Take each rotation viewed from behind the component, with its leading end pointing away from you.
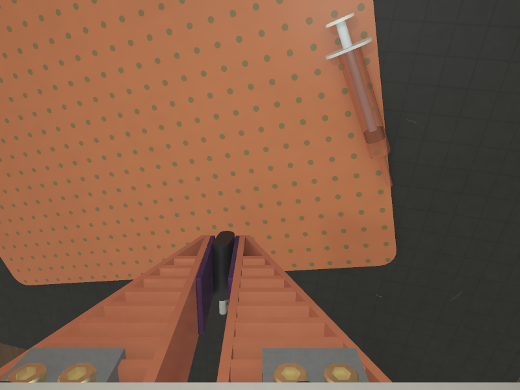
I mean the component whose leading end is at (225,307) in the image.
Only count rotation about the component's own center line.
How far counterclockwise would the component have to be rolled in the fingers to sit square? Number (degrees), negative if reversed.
12
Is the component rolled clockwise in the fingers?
Yes
